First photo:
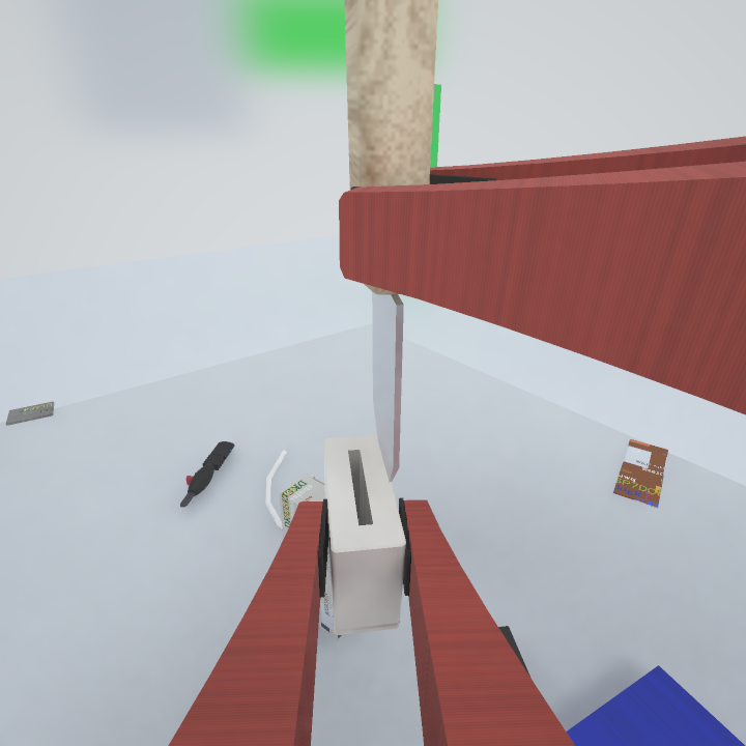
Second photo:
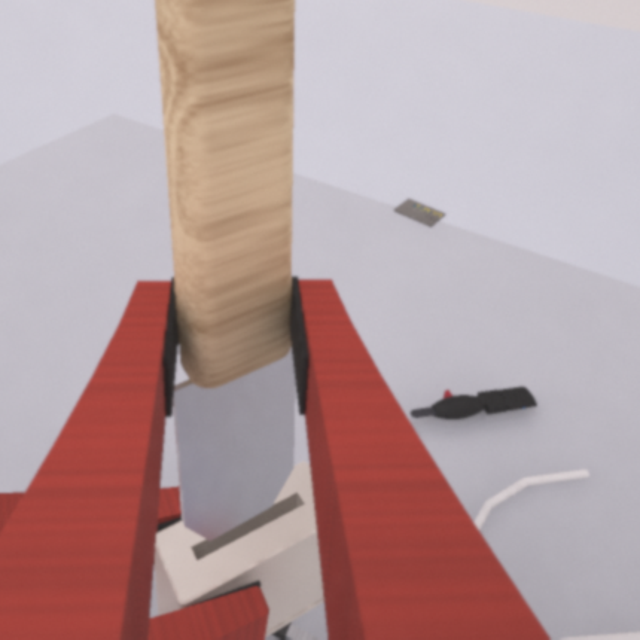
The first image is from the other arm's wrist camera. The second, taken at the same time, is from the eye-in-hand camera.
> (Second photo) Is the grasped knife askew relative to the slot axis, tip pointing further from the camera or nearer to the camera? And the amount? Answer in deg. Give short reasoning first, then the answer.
If it were straight, the grasped knife would be seen about 34° from end-on
It's seen about 35° from end-on
Its rear end leans 35 - 34 = 1° further from the camera, so its tip points nearer to the camera
Final answer: nearer, 1 deg
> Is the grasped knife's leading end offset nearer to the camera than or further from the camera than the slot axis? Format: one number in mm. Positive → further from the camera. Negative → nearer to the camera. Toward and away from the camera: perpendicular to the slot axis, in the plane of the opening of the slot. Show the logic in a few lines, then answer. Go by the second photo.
The second photo: tip at (240,522), slot at (249,524)
The first photo: tip at (384,460), slot at (359,483)
Let g be the gap along the axis, d the offset away from the second photo's camera, and s the offset to the right in the second photo
s ≈ -1.7 mm
In the second photo it looks 0.4 mm out along the axis: 0.56 g + 0.83 d + 0.01 s = 0.4
In the first photo it looks 5.4 mm across the axis (right is positive): -0.92 d + 0.38 s = 5.4
Solving: g = 10.5 mm, d = -6.6 mm
Final answer: -6.6
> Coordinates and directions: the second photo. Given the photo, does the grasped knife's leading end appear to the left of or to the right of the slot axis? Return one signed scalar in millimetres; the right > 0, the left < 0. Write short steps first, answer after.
Tip at (240,522), slot at (249,524)
Gap along the axis ≈ 10.5 mm
Pushed straight in, it lands at (240,556)
Its miss has a component of 8.5 px to the left
Scale that way ≈ 4.89 px/mm
Offset = 8.5 / 4.89 = 1.7 mm
Final answer: -1.7
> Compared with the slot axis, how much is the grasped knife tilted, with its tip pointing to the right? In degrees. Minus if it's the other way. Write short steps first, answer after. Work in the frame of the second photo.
Tip at (240,522)
50 mm back along its center line: (235,318)
If it were straight, that would be at (244,321)
The difference has a component of 9.1 px to the left
At about 6.09 px/mm, that's 9.1 / 6.09 = 1.5 mm
Its rear end leans asin(1.5 / 50) = 2° that way, so its tip points to the right
Final answer: 2
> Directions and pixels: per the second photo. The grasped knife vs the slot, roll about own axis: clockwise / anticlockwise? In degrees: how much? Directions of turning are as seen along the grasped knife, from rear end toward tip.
anticlockwise, 1 deg
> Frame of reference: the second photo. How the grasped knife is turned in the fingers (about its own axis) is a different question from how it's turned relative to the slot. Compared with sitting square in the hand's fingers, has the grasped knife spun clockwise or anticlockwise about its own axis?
anticlockwise
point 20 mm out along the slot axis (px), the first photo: (360,412)
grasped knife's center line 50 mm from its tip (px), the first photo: (386,224)
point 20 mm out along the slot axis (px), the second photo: (251,458)
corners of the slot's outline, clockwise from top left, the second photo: (190,546), (297,492), (305,504), (196,560)
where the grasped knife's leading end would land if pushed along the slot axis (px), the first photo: (383,496)
